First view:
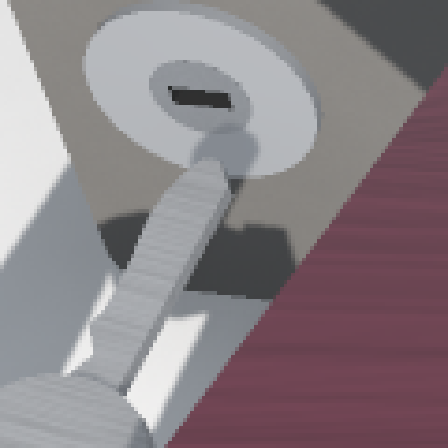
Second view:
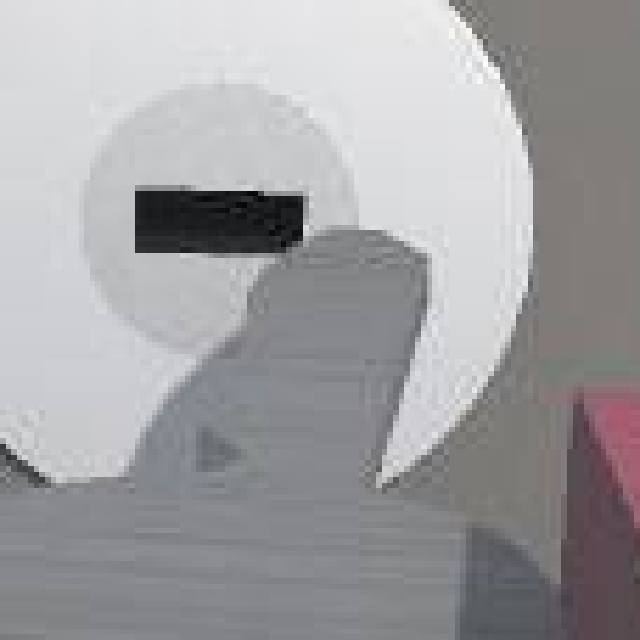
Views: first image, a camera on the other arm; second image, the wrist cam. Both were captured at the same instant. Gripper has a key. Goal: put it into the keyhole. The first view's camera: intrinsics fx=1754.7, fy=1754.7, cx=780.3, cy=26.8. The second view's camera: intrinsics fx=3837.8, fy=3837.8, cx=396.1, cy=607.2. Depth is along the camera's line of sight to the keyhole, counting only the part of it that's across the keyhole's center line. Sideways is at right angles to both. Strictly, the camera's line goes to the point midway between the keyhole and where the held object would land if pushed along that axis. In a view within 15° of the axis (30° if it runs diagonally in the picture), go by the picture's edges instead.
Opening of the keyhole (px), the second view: (219, 222)
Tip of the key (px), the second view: (355, 252)
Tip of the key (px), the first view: (214, 164)
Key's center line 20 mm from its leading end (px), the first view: (135, 306)

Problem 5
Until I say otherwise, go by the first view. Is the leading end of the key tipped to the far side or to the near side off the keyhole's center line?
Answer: Near side

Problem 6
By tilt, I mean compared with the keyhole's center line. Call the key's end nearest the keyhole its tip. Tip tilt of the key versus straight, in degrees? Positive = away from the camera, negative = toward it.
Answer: -13°
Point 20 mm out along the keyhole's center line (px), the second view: (217, 293)
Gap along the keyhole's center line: 11 mm
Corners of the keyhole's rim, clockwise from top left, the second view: (136, 187), (305, 193), (303, 257), (134, 251)
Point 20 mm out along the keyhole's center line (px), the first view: (137, 217)

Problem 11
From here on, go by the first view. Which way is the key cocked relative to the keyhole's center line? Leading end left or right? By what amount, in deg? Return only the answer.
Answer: 2° right

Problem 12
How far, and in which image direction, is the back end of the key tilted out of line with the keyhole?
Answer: 2° to the left
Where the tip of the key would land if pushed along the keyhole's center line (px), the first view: (246, 100)
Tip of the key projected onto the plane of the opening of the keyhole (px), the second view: (348, 215)

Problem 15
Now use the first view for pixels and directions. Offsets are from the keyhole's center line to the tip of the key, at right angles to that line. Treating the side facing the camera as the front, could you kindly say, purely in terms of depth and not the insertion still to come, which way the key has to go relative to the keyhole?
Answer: Toward the back

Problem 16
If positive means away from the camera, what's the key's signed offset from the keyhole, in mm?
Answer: -3 mm
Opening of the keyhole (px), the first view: (201, 98)
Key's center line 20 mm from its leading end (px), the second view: (297, 417)
